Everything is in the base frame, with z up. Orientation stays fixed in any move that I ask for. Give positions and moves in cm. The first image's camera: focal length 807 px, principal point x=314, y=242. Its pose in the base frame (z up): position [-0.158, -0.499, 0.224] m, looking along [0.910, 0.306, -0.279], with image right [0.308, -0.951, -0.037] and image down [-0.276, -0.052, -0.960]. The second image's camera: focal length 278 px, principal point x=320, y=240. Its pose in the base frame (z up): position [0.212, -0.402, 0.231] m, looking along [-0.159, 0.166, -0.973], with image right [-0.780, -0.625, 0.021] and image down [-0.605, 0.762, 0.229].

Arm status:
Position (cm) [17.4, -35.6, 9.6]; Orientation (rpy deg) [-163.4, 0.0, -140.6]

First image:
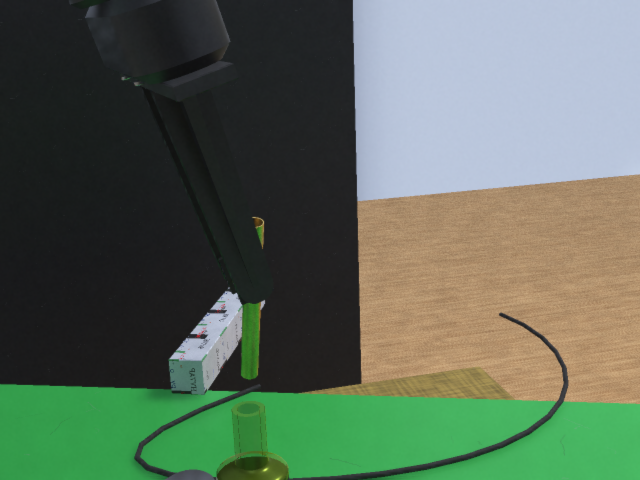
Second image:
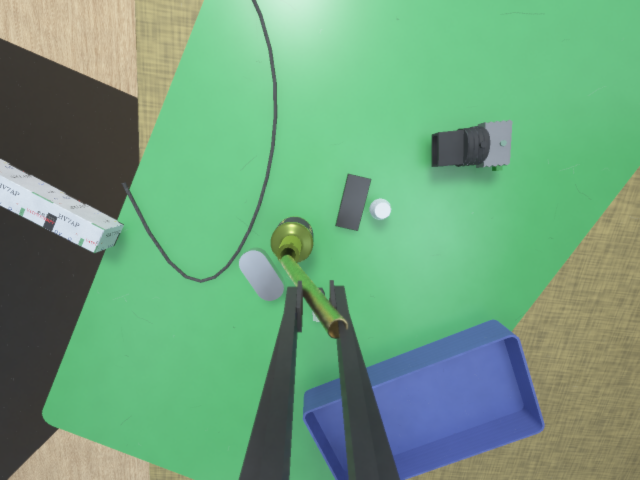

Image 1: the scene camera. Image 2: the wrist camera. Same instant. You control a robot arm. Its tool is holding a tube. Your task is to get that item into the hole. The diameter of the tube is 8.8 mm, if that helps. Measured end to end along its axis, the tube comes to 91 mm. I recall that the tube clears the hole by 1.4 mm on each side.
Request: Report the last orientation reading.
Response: [-163.4, 0.0, -140.6]
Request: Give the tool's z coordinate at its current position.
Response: 9.6
